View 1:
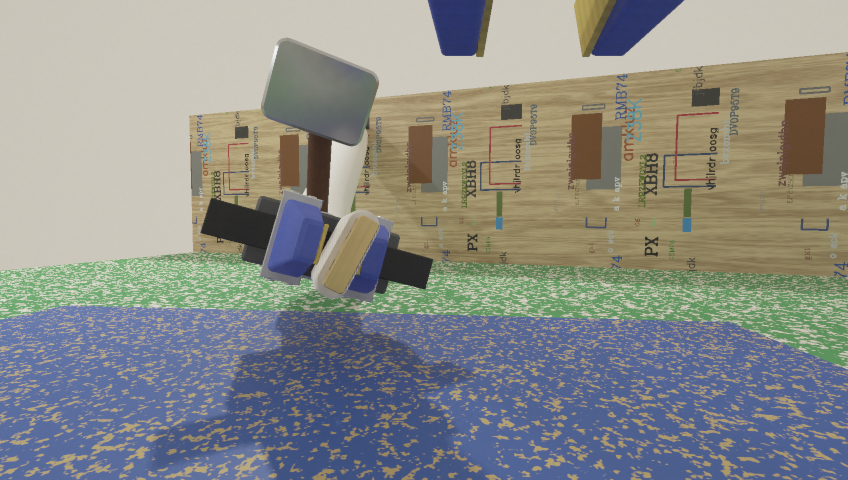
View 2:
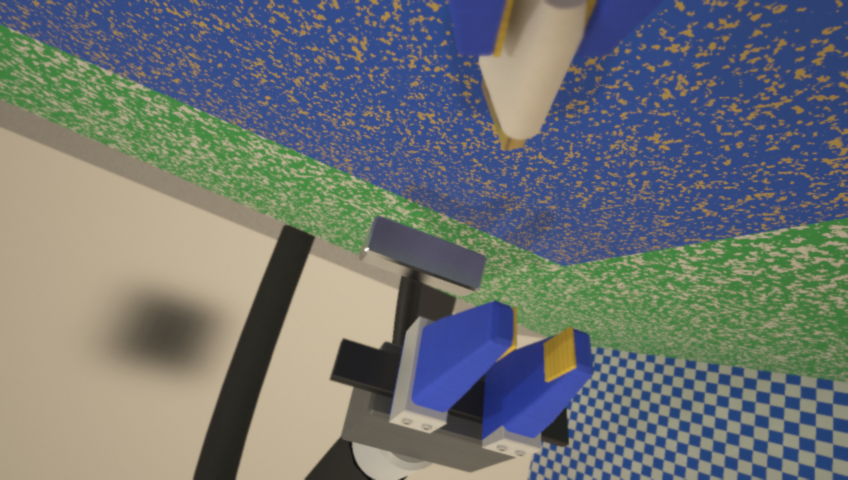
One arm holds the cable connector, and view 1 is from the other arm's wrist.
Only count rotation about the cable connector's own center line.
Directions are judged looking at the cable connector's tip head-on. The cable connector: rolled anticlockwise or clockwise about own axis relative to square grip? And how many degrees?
clockwise, 13.1°
